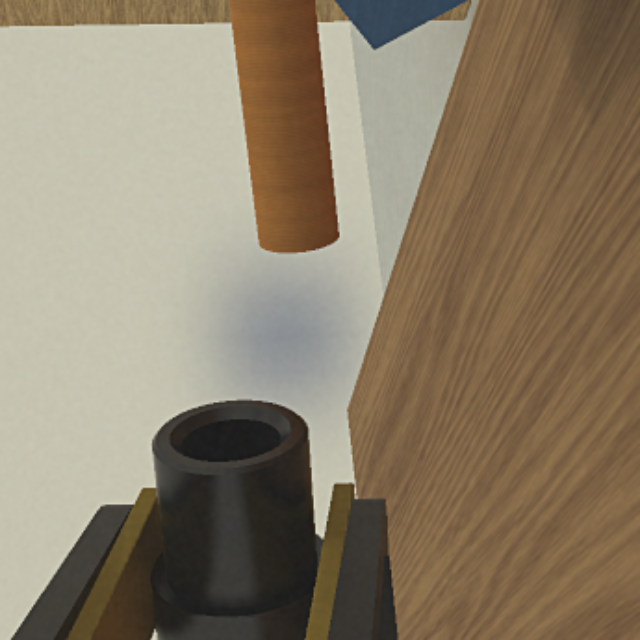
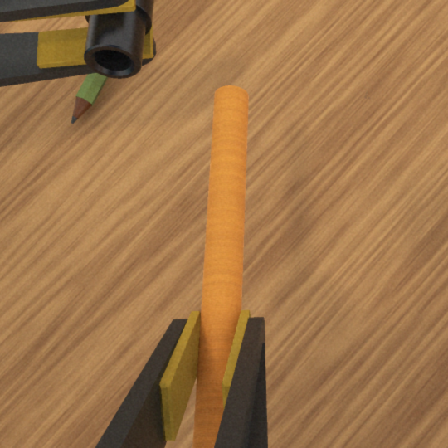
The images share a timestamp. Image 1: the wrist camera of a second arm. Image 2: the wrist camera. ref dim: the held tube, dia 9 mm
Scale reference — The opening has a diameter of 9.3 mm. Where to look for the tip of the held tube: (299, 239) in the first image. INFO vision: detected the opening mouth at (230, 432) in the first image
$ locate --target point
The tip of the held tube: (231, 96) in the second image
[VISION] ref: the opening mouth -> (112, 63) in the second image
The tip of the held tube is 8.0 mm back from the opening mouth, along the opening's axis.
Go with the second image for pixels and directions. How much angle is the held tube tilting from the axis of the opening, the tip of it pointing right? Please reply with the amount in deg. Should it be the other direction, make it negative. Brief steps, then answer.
Tip at (231, 96)
50 mm back along its center line: (223, 273)
If it were straight, that would be at (224, 276)
The difference has a component of 2.3 px left
At about 4.33 px/mm, that's 2.3 / 4.33 = 0.5 mm
Its back end leans asin(0.5 / 50) = 1° that way, so its tip points right
Final answer: +1
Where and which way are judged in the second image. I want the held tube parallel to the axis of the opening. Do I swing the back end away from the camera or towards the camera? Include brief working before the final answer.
Tip at (231, 96)
50 mm back along its center line: (223, 273)
If it were straight, that would be at (224, 276)
The difference has a component of 3.0 px towards the camera
At about 1.4 px/mm, that's 3.0 / 1.4 = 2.1 mm
Its back end leans asin(2.1 / 50) = 2° that way, so its tip points away from the camera
Final answer: Away
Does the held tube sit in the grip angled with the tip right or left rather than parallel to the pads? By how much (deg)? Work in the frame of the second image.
0°
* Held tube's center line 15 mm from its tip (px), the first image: (284, 108)
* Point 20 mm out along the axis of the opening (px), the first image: (212, 229)
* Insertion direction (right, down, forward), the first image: [0.03, 0.94, 0.35]
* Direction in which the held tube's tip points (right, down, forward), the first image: [0.07, 0.94, 0.34]
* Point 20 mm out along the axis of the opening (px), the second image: (104, 129)
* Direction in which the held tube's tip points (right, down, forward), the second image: [-0.03, -0.90, 0.43]
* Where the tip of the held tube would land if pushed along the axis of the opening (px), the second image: (232, 71)
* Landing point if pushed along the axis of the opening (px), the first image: (303, 305)
